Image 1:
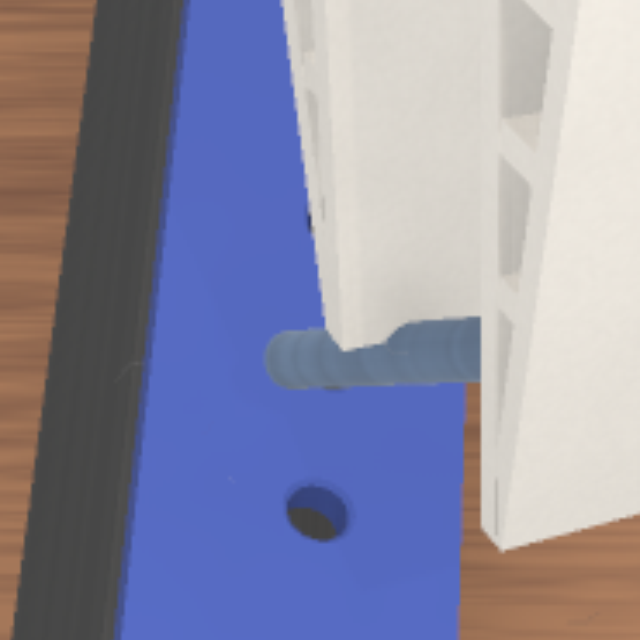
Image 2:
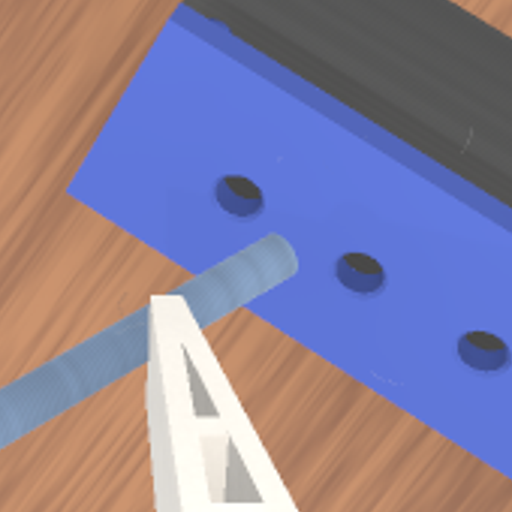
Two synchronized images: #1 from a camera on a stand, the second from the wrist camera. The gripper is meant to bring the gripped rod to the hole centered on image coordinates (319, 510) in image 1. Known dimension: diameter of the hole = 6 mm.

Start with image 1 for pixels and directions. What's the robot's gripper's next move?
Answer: Swing the gripped rod's rear end 26° left and 21° away from the camera, pivoting on its tip. Move the gripped rod 8.5 mm right and 4.2 mm toward the camera. Then push it straight in.
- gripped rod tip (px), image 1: [290, 360]
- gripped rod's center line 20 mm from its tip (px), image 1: [409, 353]
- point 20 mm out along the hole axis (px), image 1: [379, 397]
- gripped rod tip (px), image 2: [281, 254]
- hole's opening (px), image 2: [237, 198]
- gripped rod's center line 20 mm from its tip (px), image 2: [143, 334]
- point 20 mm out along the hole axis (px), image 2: [188, 292]
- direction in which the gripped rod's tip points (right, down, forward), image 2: [0.82, -0.38, 0.44]
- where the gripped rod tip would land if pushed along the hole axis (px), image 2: [309, 191]
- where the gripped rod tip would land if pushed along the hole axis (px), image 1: [254, 437]

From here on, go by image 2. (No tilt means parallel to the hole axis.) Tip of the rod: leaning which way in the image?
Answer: Right

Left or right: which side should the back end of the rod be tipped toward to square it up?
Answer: Right
